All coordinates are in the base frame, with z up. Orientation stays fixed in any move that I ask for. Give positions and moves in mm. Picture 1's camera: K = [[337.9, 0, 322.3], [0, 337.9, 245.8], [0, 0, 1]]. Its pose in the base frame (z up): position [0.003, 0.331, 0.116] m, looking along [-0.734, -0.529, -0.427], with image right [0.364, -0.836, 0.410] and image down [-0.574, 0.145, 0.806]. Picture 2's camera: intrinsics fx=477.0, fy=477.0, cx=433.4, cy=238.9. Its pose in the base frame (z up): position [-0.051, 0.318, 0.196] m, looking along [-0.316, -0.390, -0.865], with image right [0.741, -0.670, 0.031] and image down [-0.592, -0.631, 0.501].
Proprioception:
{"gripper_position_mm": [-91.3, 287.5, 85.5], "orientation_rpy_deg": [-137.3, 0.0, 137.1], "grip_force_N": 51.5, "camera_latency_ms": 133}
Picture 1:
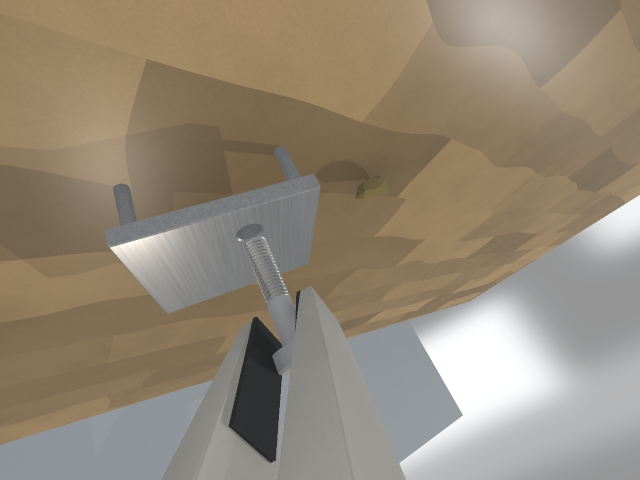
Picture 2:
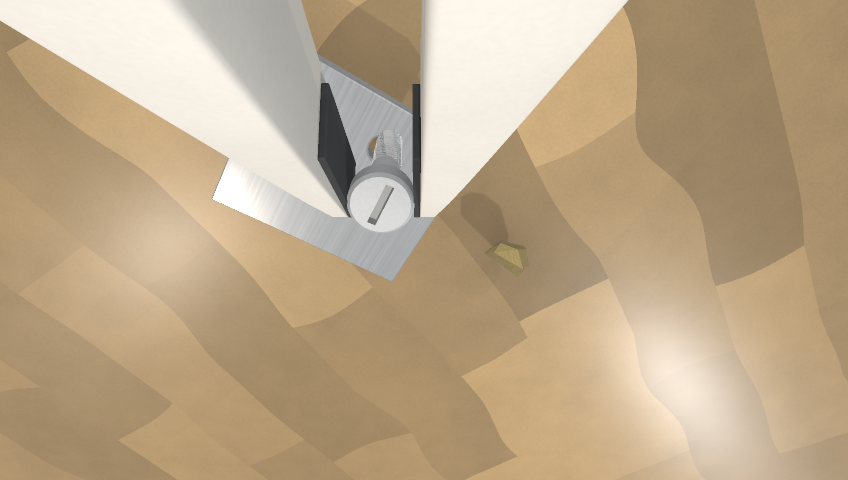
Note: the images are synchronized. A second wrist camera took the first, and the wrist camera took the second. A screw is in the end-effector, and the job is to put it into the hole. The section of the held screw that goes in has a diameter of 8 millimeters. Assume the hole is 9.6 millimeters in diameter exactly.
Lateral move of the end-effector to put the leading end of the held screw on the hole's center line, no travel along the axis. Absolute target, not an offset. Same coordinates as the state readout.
[-97.5, 285.1, 85.5]
